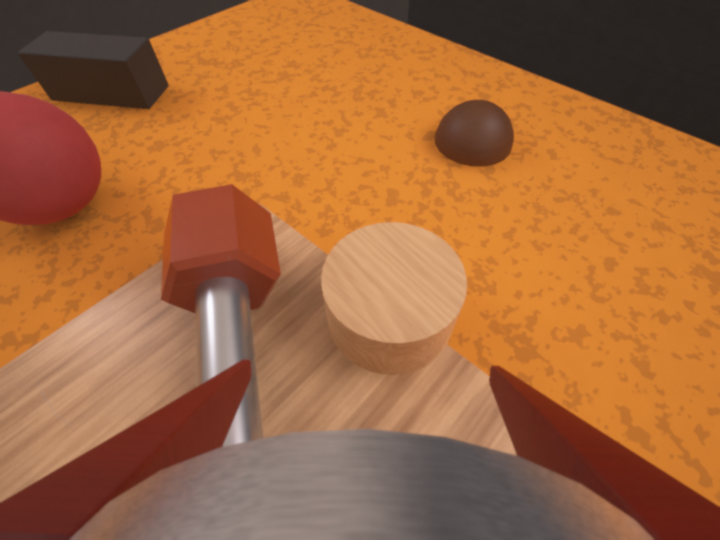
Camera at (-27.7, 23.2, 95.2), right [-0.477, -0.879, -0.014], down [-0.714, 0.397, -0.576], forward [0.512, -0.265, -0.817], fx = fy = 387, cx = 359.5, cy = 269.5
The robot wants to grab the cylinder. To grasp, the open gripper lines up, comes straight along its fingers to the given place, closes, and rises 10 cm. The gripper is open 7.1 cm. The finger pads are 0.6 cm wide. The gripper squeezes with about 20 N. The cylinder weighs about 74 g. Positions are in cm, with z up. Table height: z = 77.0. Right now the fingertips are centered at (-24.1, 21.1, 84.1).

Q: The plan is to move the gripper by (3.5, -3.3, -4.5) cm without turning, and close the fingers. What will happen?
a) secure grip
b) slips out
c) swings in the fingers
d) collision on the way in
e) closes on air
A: a

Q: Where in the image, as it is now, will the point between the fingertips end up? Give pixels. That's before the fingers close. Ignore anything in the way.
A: (394, 307)

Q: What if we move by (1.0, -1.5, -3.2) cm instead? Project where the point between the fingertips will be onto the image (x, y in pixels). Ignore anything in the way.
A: (389, 361)

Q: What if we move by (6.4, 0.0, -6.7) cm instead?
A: (308, 313)
